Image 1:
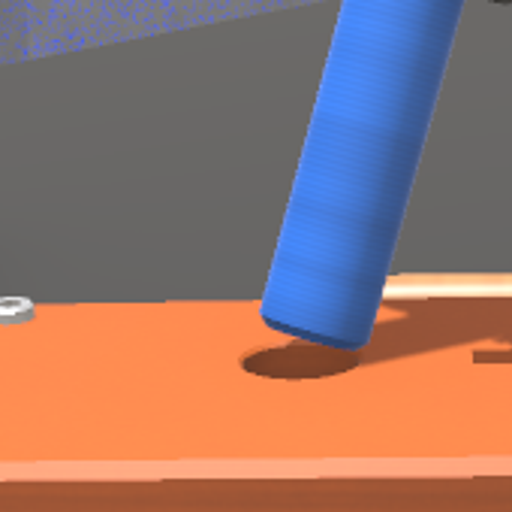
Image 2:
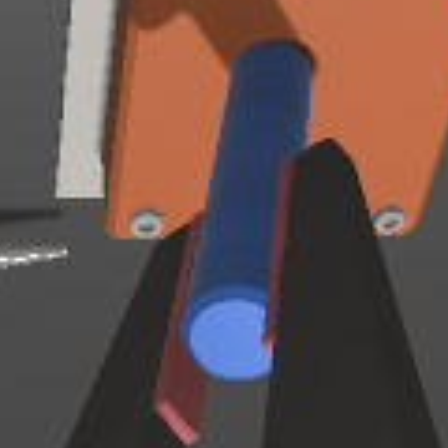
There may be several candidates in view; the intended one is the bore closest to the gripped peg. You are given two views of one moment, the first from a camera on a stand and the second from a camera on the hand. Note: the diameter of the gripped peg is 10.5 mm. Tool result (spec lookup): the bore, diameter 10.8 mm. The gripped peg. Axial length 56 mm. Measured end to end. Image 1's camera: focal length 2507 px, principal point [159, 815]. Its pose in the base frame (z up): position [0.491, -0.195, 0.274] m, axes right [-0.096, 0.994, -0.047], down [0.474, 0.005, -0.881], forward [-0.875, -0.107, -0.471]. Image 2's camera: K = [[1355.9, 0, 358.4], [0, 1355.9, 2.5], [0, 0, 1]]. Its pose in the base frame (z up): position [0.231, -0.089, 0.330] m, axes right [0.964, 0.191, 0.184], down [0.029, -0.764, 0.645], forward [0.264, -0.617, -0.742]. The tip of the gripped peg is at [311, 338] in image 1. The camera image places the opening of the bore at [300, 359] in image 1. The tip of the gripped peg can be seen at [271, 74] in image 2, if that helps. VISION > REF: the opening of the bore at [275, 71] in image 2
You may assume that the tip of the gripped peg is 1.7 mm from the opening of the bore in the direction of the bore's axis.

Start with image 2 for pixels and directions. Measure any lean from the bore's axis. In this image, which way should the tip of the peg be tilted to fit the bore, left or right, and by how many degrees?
Left, 8 degrees
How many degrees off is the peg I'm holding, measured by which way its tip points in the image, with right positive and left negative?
8°
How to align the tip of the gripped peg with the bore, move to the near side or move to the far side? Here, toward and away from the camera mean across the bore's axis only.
Far side
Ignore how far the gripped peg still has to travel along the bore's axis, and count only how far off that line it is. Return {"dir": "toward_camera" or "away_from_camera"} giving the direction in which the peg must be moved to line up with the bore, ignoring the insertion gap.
{"dir": "away_from_camera"}
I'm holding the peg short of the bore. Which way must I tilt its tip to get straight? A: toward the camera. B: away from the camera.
A
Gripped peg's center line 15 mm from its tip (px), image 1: [356, 174]
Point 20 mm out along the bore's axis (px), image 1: [295, 138]
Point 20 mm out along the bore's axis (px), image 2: [298, 184]
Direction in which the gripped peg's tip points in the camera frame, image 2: [0.00, -0.38, 0.92]
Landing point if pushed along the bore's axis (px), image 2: [270, 65]
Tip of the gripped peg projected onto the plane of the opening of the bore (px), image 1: [311, 355]
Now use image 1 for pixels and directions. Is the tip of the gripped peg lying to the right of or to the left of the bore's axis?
Right
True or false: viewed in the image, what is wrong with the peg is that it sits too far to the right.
True
